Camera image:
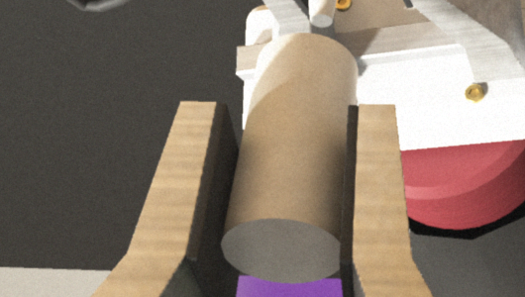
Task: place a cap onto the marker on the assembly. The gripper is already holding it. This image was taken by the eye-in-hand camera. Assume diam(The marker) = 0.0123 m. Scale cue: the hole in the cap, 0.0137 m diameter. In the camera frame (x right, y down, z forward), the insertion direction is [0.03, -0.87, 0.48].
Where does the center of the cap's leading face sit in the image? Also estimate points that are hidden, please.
(307, 68)

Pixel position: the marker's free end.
(321, 20)

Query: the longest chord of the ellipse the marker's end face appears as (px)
22 px

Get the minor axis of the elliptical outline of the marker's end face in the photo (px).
13 px

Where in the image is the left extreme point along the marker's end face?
(310, 19)

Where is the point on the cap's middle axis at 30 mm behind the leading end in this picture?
(286, 229)

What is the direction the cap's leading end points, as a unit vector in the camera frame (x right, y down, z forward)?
[0.04, -0.74, 0.67]

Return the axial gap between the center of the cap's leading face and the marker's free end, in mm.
9.3 mm

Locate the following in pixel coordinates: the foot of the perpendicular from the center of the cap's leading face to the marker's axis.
(318, 68)

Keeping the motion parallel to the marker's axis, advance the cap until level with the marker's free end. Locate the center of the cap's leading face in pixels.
(311, 20)

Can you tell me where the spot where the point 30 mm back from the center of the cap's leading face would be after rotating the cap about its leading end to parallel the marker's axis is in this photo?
(294, 251)

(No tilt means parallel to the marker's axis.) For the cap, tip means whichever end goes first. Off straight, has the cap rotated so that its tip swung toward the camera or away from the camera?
Away from the camera

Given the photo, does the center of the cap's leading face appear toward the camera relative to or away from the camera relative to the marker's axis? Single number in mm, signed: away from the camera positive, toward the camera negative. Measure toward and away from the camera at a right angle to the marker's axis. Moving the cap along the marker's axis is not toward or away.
0.2

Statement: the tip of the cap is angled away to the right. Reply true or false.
true

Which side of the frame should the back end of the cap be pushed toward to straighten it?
Right

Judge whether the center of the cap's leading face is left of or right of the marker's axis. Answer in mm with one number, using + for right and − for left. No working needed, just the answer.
-1.6

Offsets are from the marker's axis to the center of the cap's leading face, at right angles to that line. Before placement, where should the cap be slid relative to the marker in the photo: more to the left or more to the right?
It should be slid more to the right.

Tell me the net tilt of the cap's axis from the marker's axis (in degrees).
13°
